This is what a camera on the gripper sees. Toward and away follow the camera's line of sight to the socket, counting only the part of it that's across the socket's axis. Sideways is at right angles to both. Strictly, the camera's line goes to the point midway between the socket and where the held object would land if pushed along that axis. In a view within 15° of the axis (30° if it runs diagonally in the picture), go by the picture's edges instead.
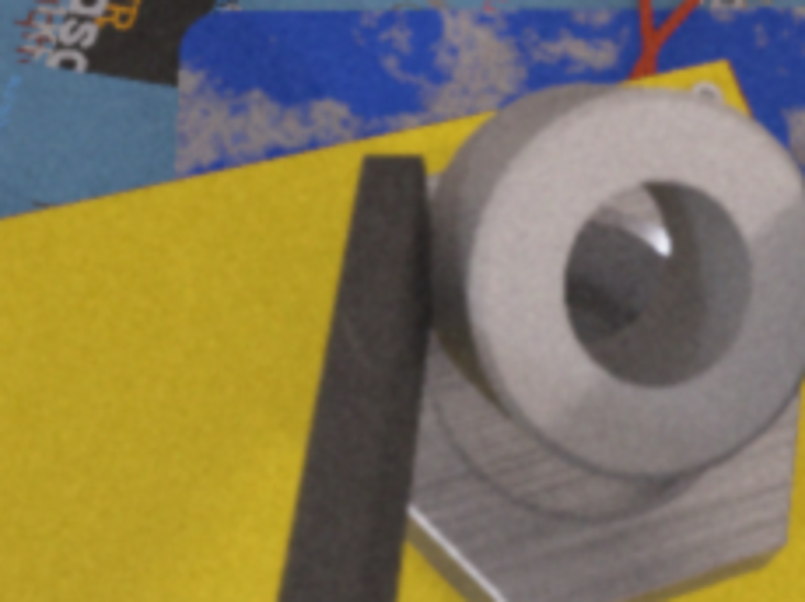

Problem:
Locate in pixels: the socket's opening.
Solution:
[583, 352]
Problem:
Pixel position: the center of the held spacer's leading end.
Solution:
[584, 251]
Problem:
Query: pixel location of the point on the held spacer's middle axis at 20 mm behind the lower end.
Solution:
[644, 276]
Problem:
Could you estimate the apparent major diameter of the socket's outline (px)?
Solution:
304 px
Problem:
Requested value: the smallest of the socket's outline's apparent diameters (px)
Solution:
284 px
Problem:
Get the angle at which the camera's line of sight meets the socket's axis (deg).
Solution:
24°
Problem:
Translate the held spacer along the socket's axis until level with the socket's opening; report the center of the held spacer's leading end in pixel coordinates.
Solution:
[538, 359]
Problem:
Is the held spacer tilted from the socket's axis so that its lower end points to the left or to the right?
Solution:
left
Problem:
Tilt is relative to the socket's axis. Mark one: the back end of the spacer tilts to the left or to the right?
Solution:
right
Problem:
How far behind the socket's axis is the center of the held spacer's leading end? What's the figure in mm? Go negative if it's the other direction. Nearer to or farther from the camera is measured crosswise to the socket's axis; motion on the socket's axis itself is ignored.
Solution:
-3.2
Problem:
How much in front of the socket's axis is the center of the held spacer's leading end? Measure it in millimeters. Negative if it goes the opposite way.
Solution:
3.2
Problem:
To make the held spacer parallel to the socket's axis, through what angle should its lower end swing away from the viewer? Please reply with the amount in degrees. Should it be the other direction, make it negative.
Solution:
-26
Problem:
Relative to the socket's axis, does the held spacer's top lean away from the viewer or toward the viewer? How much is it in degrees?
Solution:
toward, 26°
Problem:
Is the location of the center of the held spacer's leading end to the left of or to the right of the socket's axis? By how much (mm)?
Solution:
left, 4.5 mm
